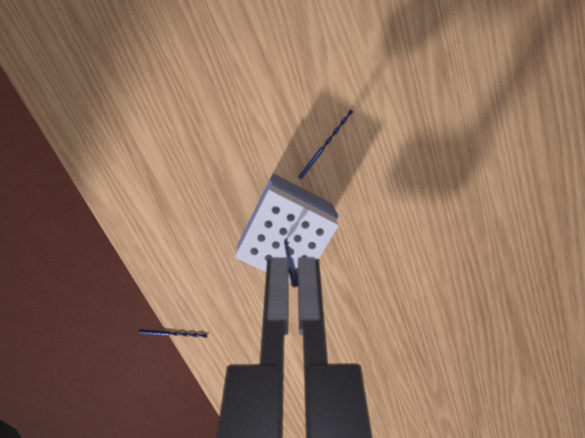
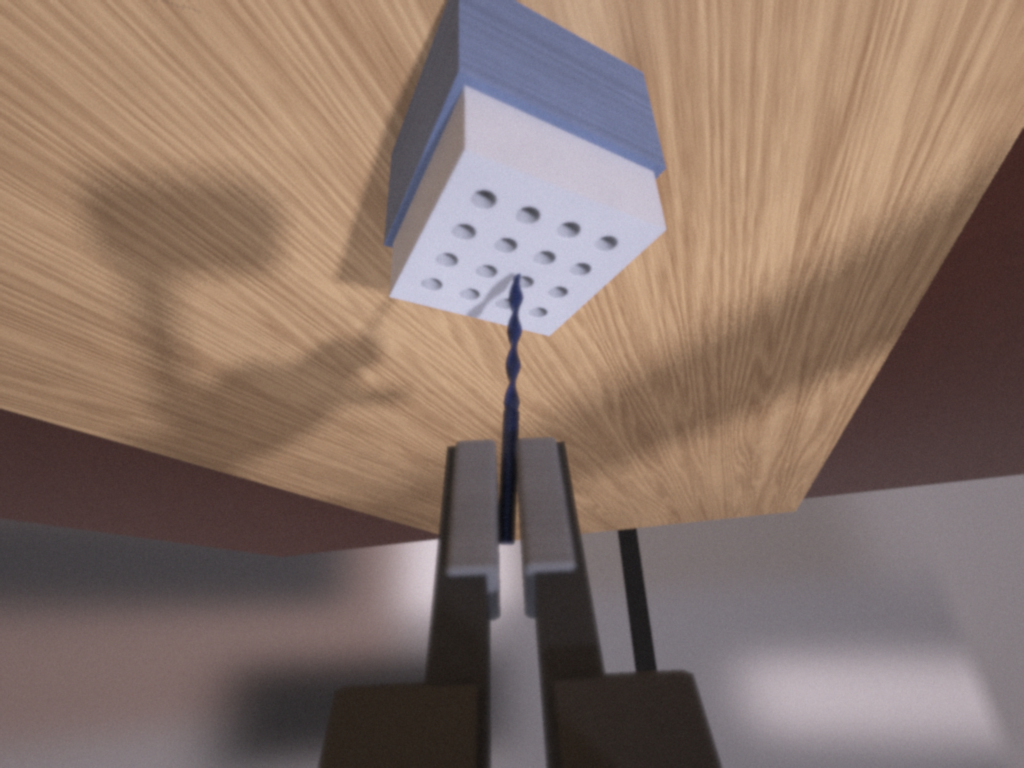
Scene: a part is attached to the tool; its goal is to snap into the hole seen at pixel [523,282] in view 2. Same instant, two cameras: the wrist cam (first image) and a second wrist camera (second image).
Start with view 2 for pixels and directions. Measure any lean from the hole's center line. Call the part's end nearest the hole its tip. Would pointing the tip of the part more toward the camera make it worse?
Yes

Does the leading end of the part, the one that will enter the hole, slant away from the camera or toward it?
toward

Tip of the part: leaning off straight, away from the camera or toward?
Toward

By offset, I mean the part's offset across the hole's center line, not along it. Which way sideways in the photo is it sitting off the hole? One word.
left

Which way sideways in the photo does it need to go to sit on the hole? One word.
right

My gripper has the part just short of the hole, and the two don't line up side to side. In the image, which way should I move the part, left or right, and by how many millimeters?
Right, 2 mm

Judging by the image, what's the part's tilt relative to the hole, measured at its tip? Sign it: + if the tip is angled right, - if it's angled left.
5°

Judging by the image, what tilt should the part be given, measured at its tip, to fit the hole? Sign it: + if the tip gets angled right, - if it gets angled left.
-5°

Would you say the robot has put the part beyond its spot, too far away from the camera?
No
